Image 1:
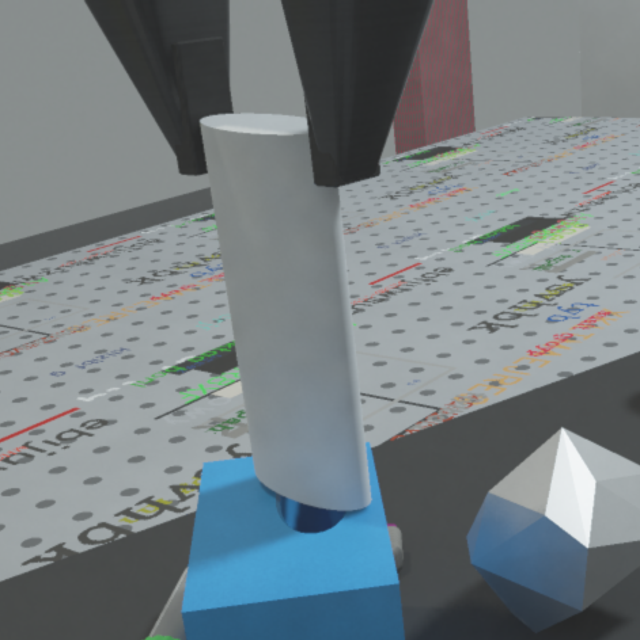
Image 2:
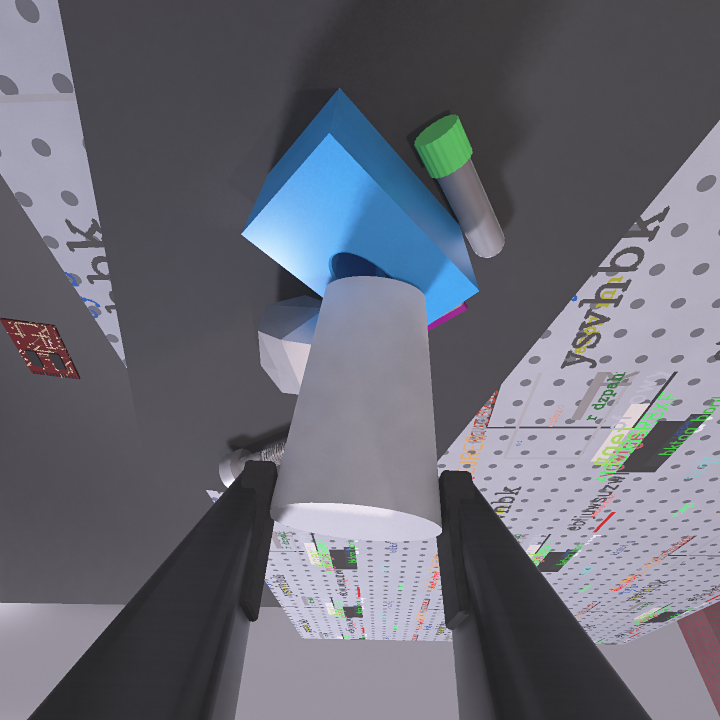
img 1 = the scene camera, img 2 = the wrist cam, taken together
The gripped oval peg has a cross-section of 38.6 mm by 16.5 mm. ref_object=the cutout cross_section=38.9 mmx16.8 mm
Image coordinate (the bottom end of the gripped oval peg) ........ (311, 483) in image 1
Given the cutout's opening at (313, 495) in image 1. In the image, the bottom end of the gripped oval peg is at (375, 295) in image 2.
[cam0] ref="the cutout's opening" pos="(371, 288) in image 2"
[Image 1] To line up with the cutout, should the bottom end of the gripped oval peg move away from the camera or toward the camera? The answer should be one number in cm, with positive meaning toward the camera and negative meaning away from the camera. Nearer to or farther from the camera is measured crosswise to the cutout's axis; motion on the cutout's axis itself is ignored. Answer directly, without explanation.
0.20
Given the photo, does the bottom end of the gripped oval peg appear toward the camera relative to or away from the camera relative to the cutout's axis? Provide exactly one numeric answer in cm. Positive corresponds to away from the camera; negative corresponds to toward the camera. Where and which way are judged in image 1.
0.20
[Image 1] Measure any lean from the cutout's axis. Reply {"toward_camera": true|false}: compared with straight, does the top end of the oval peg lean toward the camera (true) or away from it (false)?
{"toward_camera": true}
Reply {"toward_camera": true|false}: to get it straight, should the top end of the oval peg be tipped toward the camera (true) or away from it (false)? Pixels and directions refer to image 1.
{"toward_camera": false}
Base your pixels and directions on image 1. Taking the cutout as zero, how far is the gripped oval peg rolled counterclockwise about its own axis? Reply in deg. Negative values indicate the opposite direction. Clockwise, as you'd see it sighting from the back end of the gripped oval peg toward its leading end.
42
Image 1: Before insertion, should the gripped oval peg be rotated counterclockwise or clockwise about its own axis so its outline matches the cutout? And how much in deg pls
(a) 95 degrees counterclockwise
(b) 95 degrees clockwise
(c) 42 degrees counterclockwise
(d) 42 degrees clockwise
d
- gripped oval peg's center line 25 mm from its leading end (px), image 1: (299, 393)
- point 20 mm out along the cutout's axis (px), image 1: (303, 422)
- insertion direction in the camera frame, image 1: [0.09, 0.93, 0.37]
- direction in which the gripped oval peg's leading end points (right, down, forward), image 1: [0.08, 0.90, 0.44]
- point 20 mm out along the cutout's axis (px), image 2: (371, 322)
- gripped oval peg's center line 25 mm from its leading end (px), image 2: (371, 336)
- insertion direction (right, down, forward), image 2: [0.02, -0.72, 0.70]
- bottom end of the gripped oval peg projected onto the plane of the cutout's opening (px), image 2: (375, 291)
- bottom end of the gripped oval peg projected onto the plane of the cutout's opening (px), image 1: (312, 492)
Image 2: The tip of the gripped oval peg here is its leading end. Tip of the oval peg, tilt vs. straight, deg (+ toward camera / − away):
-3°
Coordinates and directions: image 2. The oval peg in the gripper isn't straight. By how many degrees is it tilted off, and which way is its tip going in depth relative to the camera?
3°, tip away from the camera
